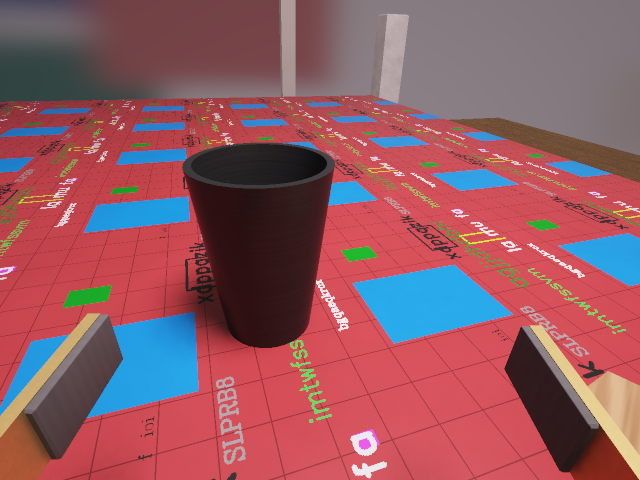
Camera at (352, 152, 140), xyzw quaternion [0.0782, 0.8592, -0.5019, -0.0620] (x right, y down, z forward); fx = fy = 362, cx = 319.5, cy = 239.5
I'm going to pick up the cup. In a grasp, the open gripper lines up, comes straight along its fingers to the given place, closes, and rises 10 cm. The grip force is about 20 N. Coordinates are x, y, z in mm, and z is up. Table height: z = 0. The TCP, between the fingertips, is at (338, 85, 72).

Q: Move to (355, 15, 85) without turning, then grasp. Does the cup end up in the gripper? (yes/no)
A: no

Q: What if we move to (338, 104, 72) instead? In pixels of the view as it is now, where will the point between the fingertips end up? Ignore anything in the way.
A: (331, 406)

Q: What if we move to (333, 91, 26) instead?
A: (329, 463)

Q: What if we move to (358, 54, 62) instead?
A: (238, 303)

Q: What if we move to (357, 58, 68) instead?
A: (240, 296)

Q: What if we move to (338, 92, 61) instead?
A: (318, 393)

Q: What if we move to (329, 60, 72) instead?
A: (327, 281)

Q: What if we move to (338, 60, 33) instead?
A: (299, 369)

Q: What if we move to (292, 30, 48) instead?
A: (393, 277)
